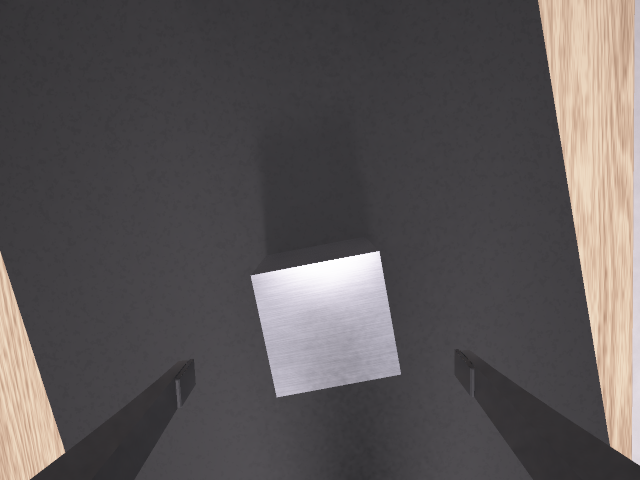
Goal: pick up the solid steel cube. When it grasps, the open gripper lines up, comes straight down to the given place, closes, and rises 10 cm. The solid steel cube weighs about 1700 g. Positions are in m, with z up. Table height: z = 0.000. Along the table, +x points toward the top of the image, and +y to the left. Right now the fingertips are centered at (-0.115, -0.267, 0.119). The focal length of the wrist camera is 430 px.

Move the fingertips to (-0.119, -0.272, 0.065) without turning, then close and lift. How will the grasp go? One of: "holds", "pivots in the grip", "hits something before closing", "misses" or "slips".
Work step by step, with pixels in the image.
Open fingertips: (238, 330) and (427, 323)
Their height above the table: 0.065 m
Way in: clear.
Between the pads: nothing. They close 0.005 m short of it.
Answer: misses
